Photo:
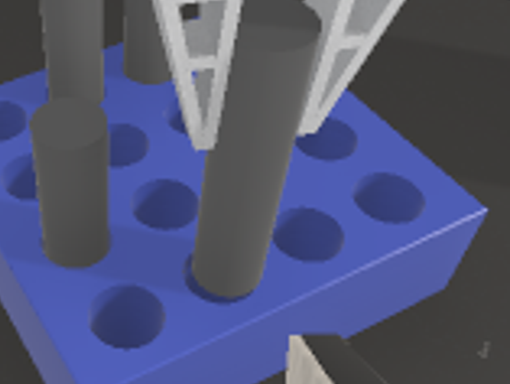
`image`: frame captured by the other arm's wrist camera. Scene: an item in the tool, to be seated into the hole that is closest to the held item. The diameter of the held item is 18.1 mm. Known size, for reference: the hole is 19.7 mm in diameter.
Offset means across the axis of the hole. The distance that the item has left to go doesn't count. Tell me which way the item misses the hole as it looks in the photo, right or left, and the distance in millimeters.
Right, 1.5 millimeters

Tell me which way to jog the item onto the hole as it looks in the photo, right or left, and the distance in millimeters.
Left, 1.5 millimeters

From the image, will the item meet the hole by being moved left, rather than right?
Yes
